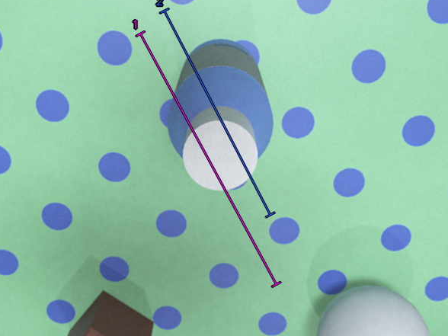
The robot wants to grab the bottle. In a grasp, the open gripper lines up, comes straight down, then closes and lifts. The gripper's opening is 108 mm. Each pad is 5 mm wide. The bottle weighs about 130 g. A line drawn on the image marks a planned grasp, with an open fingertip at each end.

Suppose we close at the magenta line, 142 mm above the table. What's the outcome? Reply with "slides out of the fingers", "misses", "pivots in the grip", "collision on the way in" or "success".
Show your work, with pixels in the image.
Open fingertips: [140, 33] and [276, 284]
Way in: clear.
Between the pads: nothing. They close 9 mm short of it.
Answer: misses
